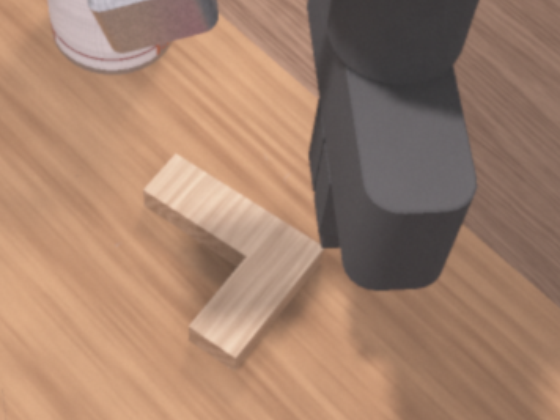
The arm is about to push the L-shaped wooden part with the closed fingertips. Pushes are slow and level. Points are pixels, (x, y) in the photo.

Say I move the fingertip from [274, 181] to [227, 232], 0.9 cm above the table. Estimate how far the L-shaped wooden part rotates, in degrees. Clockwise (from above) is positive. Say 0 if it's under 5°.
-20
